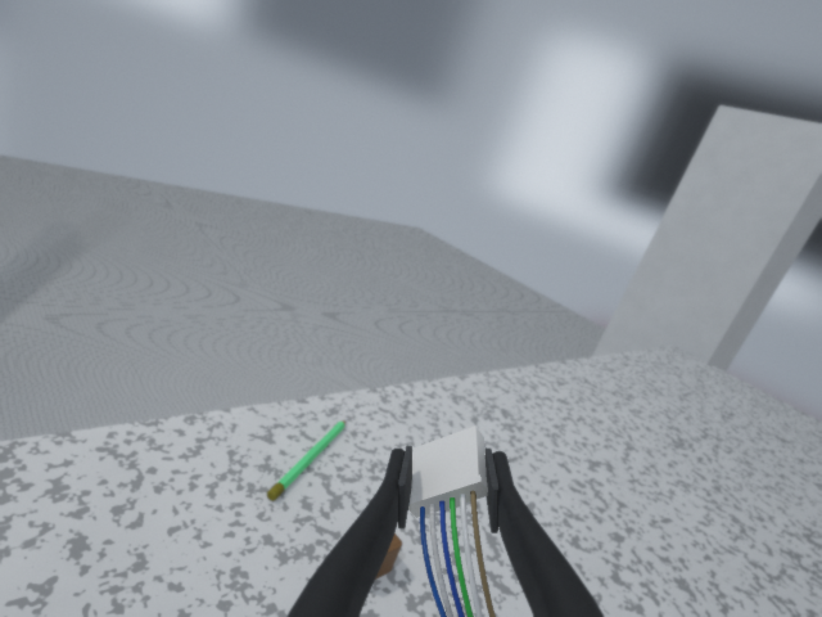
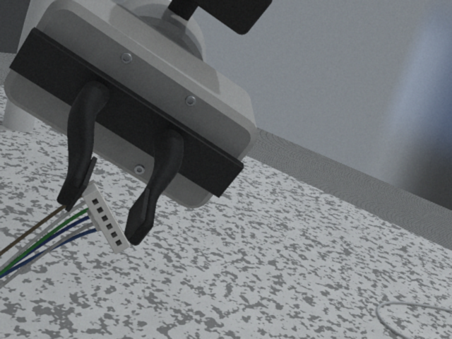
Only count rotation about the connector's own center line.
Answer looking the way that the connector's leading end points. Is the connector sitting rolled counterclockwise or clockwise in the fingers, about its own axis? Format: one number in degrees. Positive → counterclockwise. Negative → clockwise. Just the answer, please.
30
